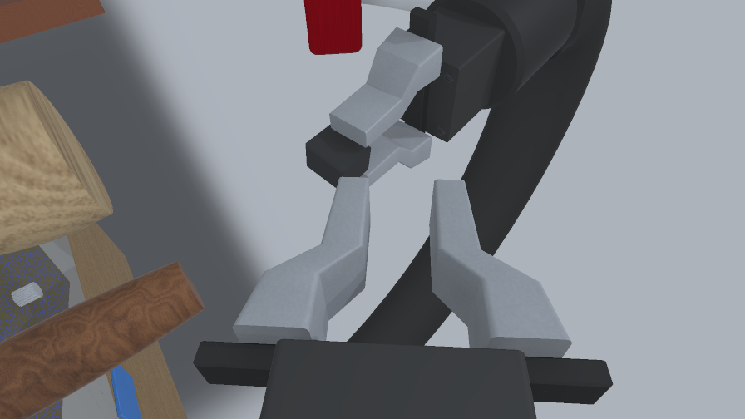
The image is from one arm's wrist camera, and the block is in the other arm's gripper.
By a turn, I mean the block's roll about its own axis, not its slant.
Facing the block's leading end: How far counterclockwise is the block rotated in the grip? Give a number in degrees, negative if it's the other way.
-8.3
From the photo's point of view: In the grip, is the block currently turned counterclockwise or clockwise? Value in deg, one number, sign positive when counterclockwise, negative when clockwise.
-8.3
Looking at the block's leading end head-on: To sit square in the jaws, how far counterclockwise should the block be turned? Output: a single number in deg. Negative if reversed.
+8.3
